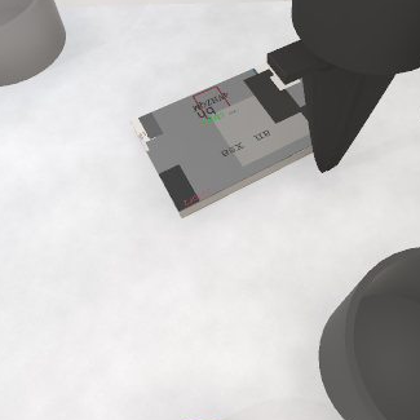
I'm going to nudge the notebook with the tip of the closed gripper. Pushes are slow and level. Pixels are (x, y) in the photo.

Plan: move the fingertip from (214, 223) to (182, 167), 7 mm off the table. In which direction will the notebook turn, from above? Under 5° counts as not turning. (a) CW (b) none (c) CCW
a
